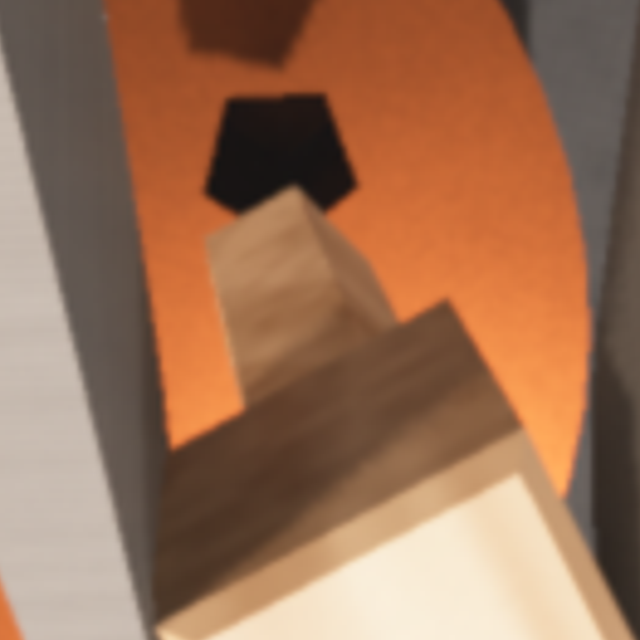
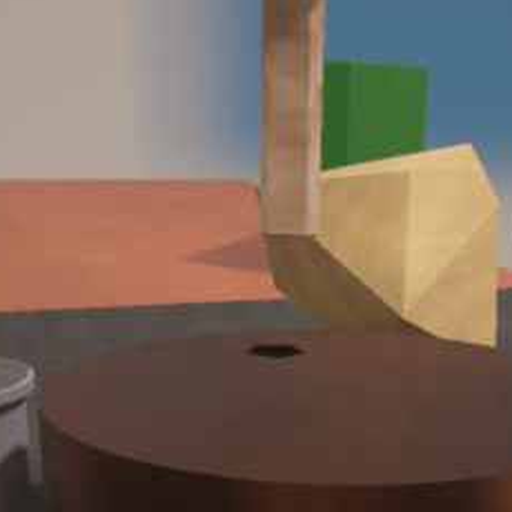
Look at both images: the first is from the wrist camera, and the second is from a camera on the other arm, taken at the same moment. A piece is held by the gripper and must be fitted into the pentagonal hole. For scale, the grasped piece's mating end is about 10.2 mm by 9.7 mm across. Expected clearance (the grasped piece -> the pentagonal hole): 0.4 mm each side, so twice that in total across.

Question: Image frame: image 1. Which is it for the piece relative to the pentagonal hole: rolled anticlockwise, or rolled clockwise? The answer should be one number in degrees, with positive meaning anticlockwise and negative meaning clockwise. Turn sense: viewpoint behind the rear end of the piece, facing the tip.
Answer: 25
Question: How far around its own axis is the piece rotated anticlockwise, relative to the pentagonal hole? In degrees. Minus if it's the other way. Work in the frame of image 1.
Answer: 25
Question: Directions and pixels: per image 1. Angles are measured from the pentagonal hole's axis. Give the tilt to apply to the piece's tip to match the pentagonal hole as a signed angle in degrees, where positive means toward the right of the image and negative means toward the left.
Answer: +5°
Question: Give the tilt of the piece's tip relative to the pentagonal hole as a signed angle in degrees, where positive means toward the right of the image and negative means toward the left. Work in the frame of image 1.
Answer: -5°
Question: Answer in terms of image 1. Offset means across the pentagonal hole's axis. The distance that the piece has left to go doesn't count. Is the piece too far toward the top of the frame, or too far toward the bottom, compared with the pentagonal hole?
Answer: Too far toward the bottom
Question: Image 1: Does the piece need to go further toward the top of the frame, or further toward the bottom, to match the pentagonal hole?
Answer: Further toward the top
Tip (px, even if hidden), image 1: (282, 272)
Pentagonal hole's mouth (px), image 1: (279, 164)
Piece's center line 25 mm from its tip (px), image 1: (327, 399)
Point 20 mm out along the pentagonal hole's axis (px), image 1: (280, 241)
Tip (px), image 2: (288, 237)
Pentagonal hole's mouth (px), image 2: (275, 351)
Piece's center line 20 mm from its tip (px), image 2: (290, 112)
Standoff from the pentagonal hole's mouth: 20 mm
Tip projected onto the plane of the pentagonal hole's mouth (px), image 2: (286, 351)
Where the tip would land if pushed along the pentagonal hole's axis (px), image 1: (281, 193)
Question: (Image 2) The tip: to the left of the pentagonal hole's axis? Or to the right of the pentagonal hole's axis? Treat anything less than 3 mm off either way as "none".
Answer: none
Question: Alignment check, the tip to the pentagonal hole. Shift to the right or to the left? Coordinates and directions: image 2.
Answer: Left
